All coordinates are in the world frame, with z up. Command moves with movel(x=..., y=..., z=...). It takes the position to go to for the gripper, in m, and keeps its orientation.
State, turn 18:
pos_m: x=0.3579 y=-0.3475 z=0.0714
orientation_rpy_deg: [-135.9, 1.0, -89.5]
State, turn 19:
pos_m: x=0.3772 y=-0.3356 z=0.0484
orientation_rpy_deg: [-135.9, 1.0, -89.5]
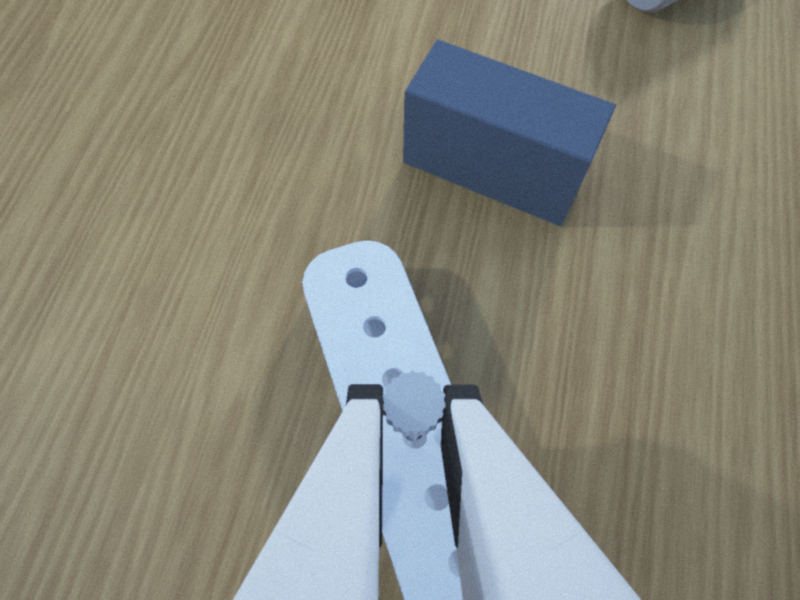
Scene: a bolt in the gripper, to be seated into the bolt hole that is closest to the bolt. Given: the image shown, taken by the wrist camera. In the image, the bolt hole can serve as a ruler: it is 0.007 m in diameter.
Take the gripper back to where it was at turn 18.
movel(x=0.3579, y=-0.3475, z=0.0714)

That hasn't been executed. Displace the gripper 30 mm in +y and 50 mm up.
movel(x=0.3772, y=-0.3056, z=0.0984)

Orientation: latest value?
[-135.9, 1.0, -89.5]
